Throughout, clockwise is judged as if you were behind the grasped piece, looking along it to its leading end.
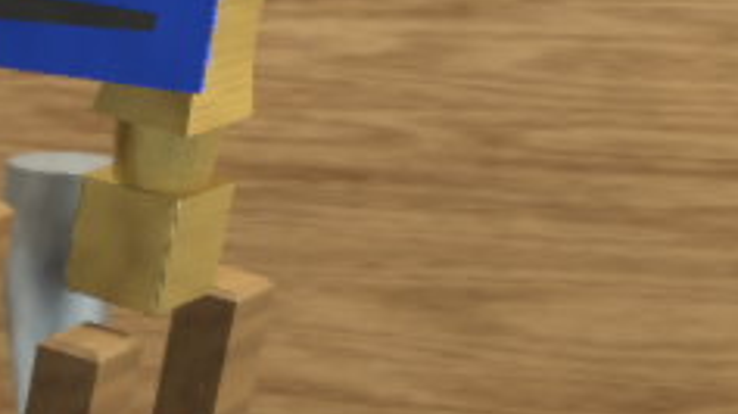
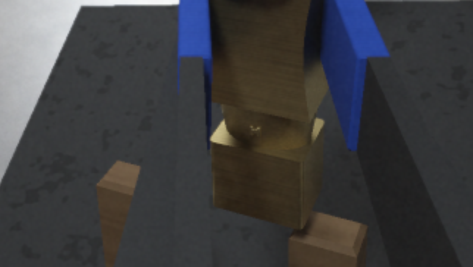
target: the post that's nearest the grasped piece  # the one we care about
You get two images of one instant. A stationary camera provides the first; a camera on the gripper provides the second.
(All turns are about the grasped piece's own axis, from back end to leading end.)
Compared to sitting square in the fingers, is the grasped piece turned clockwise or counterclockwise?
Clockwise
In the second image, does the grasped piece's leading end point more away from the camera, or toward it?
Away
